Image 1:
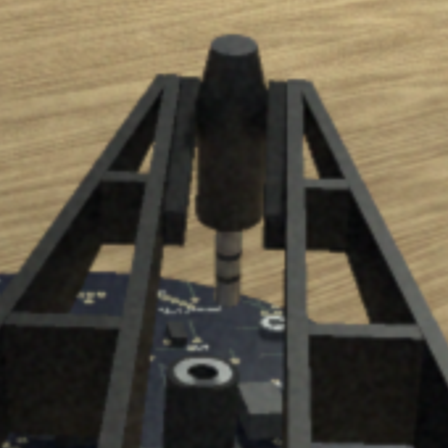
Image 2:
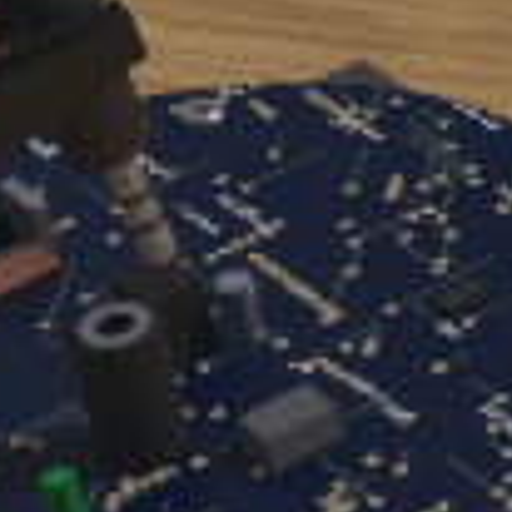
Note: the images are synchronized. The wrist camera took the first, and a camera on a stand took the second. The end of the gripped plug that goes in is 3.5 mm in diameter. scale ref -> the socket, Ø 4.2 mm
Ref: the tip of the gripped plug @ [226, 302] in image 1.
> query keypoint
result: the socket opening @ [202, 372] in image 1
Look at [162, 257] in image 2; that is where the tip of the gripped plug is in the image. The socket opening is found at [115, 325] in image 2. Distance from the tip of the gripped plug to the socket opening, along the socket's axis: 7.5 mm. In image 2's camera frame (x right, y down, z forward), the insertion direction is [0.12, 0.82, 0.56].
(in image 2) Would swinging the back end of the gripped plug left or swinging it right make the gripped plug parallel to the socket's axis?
Right
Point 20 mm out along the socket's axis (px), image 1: [212, 232]
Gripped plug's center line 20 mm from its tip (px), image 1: [230, 173]
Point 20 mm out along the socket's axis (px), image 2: [74, 157]
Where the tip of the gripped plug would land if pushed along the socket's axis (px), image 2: [176, 318]
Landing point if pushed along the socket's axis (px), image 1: [223, 352]
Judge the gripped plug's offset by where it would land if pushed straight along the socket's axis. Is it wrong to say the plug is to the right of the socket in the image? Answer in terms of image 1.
No
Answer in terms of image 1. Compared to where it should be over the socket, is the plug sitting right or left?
right
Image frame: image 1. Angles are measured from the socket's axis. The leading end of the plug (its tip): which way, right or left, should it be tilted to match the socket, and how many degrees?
Left, 2°
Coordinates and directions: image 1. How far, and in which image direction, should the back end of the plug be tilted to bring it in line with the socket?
2° to the right
